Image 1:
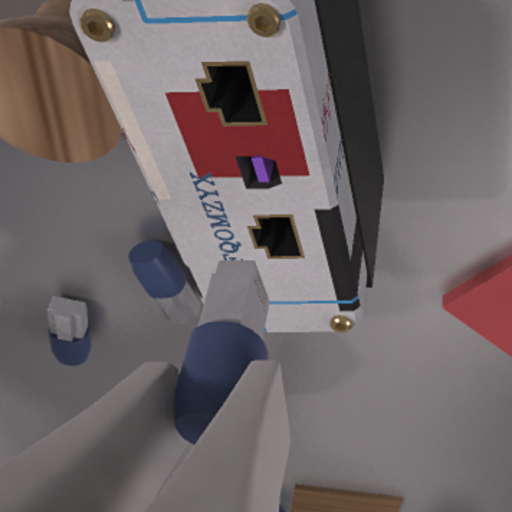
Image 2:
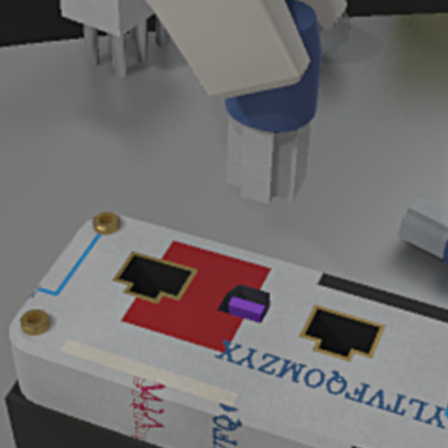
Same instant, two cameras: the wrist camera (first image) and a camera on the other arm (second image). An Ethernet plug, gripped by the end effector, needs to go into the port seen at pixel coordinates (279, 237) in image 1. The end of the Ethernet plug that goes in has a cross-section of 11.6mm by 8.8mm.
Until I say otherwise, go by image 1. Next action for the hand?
Shift the Ethernet plug 4.7 mm to the right and 15.8 mm further from the camera. Then push it straight in.
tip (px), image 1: (245, 280)
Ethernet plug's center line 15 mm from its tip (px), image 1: (230, 345)
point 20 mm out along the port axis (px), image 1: (265, 304)
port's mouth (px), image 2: (342, 331)
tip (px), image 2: (266, 181)
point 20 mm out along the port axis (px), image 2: (353, 249)
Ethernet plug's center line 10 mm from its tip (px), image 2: (269, 133)
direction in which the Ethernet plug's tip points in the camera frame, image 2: [-0.03, 0.66, 0.75]
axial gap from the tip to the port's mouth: 28.1 mm
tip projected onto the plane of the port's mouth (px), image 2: (260, 299)
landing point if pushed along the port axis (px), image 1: (269, 180)
